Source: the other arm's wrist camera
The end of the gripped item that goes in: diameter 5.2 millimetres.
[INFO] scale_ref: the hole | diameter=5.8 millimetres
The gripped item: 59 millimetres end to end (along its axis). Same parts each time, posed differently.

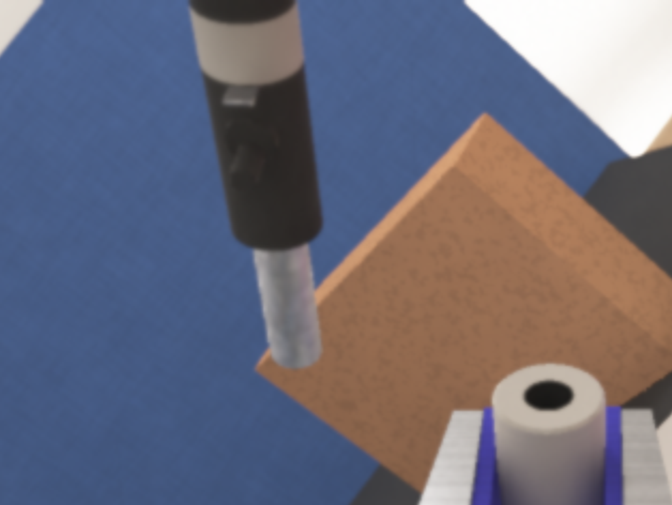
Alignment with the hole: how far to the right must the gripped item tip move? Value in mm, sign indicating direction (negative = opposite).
+26.5

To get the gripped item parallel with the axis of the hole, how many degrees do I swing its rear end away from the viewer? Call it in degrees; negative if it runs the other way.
+6

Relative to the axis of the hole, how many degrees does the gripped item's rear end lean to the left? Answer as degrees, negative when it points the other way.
-3

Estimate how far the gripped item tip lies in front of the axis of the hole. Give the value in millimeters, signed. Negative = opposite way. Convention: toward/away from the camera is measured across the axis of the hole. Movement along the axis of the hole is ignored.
+0.8
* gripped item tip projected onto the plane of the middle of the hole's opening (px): [311, 425]

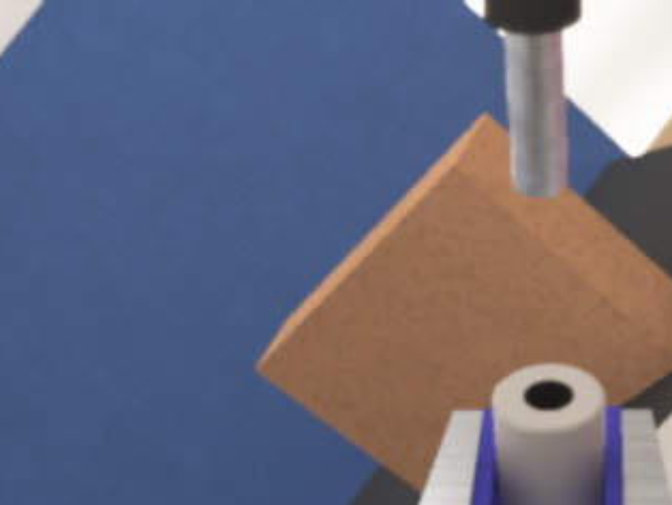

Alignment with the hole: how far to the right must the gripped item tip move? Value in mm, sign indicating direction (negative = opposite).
0.0

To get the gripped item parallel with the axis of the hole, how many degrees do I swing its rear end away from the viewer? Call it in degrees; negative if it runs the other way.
0

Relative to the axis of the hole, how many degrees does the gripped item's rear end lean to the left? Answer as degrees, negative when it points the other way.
0

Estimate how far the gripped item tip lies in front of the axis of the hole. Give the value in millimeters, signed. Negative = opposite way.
+5.0
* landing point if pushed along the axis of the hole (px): [550, 423]

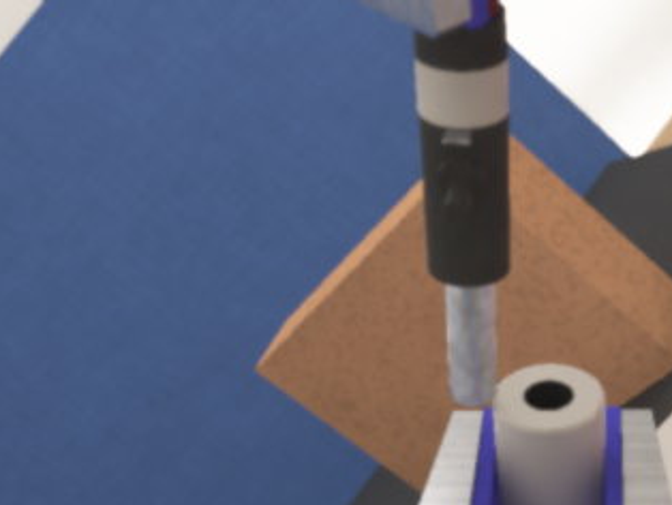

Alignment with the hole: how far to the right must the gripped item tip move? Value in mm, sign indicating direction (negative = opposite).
+8.4

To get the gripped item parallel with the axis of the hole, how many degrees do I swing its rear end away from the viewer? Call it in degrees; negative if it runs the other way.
-2

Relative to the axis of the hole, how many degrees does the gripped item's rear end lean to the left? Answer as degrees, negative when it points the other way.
-2
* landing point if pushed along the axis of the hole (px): [474, 399]

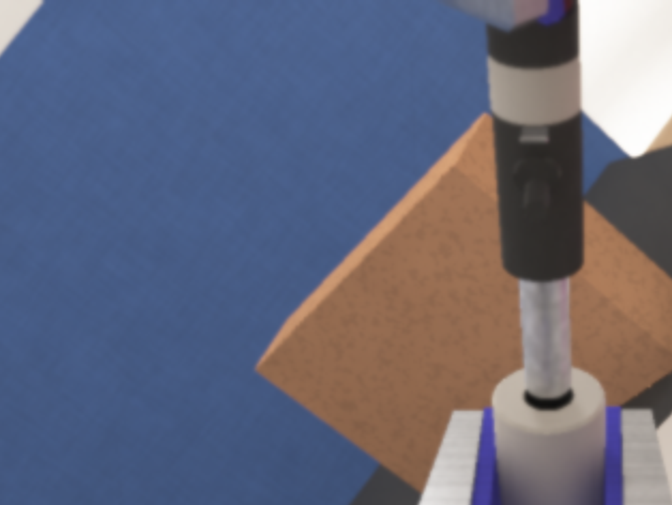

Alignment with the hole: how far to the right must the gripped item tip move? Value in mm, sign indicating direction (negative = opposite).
0.0

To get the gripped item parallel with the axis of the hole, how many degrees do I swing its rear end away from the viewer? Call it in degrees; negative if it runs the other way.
0

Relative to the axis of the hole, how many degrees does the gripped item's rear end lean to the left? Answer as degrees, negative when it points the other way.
0

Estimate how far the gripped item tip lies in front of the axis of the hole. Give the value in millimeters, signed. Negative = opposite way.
0.0
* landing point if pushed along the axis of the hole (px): [548, 395]

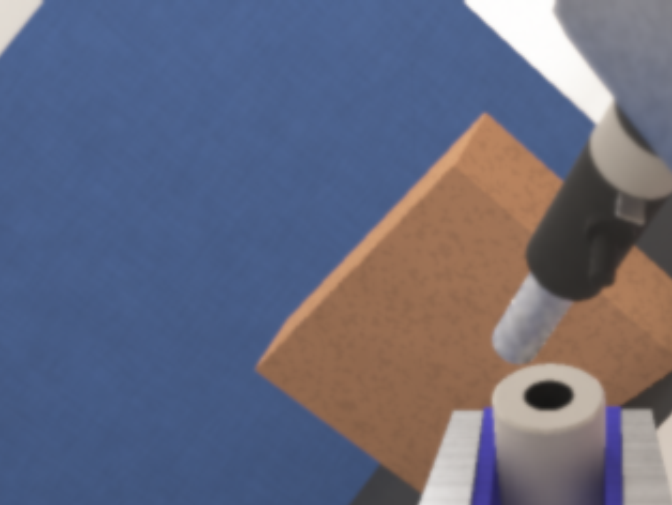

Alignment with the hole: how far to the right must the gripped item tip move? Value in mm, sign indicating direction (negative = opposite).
+3.5

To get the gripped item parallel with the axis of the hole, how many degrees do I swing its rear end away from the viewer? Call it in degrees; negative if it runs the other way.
+25

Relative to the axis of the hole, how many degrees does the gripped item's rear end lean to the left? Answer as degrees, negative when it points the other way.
-21

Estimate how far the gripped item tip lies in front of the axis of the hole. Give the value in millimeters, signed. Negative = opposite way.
+0.6
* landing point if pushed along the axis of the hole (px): [518, 400]

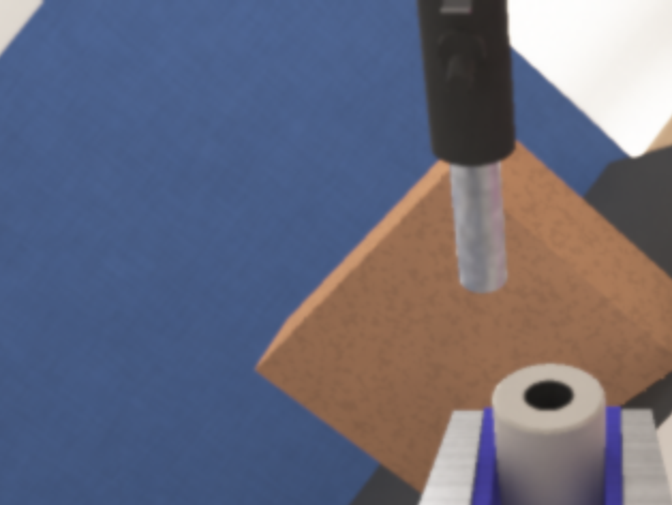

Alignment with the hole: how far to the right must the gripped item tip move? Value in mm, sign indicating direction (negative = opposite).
+6.5

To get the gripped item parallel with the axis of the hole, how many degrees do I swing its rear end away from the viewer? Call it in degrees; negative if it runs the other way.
+2

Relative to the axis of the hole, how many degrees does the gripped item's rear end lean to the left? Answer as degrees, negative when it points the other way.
0

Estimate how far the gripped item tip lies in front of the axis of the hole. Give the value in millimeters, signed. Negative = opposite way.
-6.4
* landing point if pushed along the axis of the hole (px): [490, 364]
